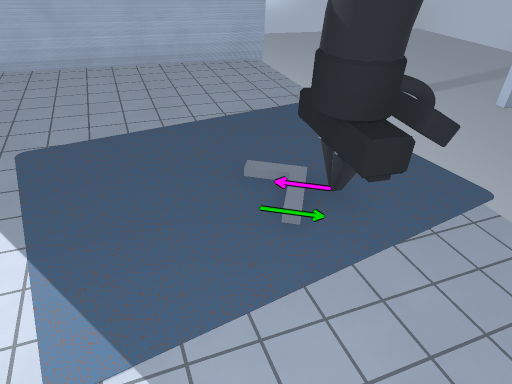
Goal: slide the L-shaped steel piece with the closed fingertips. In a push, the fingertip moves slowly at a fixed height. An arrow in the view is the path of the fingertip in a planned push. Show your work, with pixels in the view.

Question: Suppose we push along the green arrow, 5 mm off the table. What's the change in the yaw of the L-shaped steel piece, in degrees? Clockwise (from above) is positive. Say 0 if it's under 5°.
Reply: Center of mass: [285, 183]
Path: [261, 208] to [322, 216]
Looking along the push, its line passes 47 mm right of the center of mass.
Pushing on the right turns it counterclockwise.
Answer: -34
